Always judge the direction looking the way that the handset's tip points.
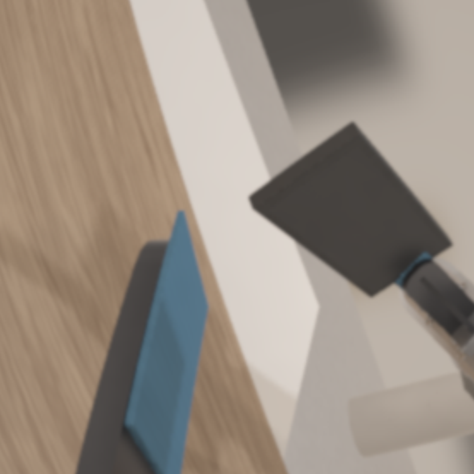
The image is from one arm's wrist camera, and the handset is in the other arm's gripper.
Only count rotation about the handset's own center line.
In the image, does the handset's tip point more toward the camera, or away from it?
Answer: Toward
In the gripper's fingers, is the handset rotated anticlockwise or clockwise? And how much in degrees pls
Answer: Anticlockwise, 16°
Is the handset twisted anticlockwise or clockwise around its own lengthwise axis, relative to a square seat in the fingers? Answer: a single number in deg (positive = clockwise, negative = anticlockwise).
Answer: -16
